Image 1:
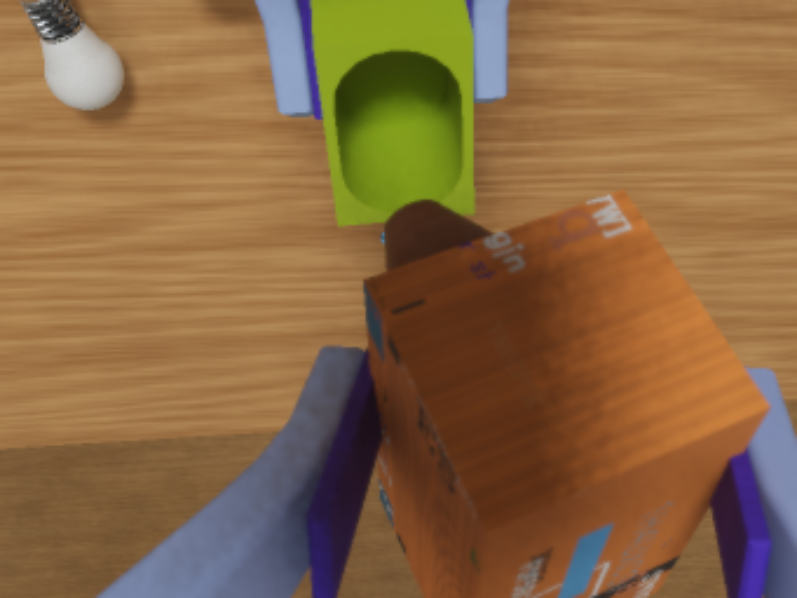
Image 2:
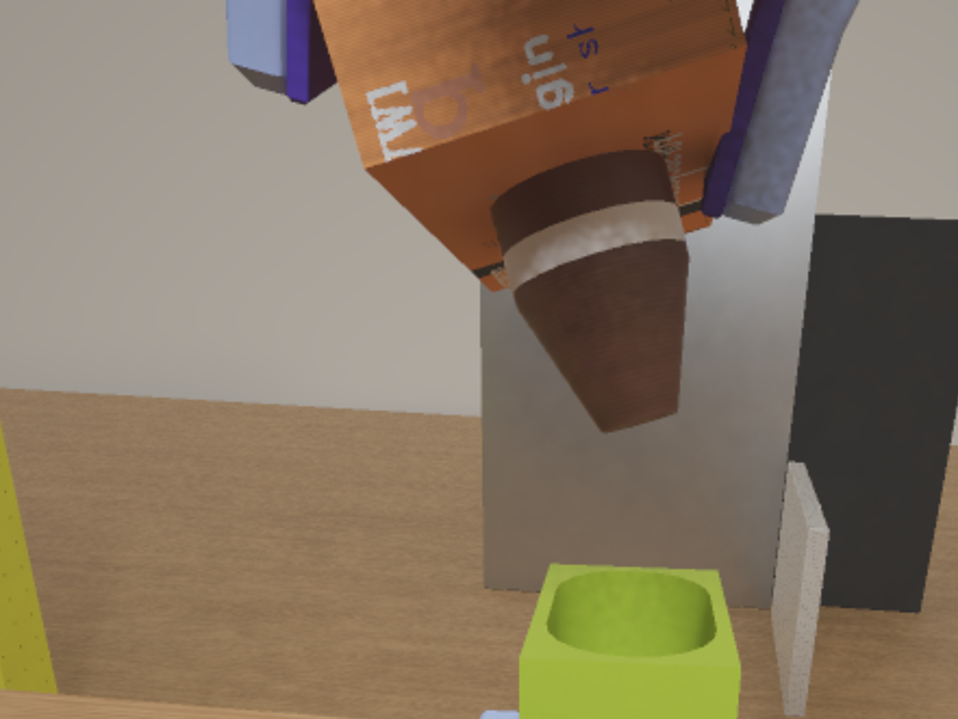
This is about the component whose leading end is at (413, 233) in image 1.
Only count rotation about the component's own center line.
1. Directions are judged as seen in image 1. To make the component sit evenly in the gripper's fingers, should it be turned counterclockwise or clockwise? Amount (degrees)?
Counterclockwise, 5 degrees
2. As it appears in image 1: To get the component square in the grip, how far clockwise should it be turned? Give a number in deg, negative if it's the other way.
-5
